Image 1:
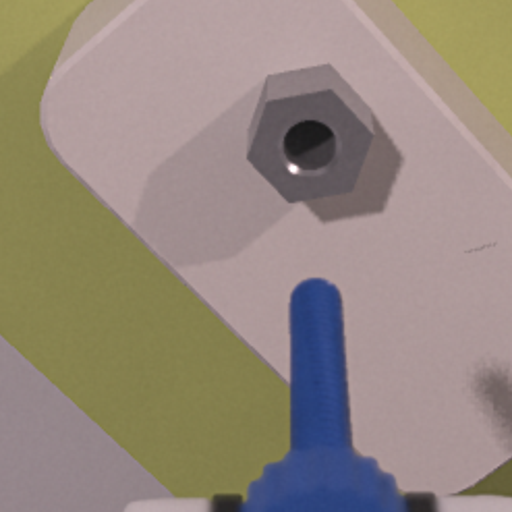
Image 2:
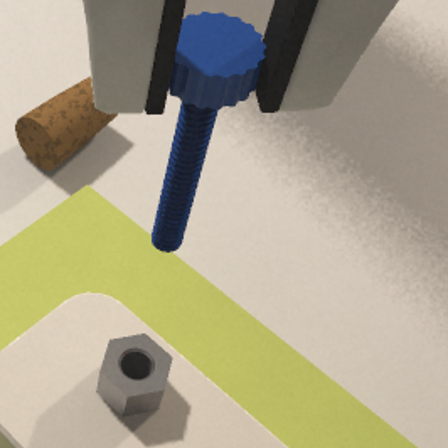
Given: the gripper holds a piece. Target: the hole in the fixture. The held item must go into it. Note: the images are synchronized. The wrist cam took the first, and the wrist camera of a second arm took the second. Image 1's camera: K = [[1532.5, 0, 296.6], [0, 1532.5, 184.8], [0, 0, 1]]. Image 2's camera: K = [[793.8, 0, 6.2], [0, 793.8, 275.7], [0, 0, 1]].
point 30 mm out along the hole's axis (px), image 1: [314, 258]
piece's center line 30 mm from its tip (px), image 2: [201, 99]
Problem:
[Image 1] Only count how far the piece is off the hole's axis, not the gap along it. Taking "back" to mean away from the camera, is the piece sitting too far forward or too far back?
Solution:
too far forward
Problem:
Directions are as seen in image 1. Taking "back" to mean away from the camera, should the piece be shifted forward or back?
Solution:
back
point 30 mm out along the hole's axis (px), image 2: [157, 279]
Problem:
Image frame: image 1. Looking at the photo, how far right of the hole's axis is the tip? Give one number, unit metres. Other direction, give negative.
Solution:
0.0000
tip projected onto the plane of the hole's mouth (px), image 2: [136, 361]
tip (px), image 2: [166, 240]
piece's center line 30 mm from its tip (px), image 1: [322, 484]
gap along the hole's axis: 0.0401 m
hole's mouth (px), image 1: [310, 147]
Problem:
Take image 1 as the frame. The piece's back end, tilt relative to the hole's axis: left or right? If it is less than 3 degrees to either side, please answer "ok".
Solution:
ok
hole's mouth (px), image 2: [136, 364]
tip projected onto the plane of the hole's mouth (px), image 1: [309, 142]
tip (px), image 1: [315, 299]
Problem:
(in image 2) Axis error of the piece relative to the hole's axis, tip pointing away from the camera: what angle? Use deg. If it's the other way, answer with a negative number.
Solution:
0
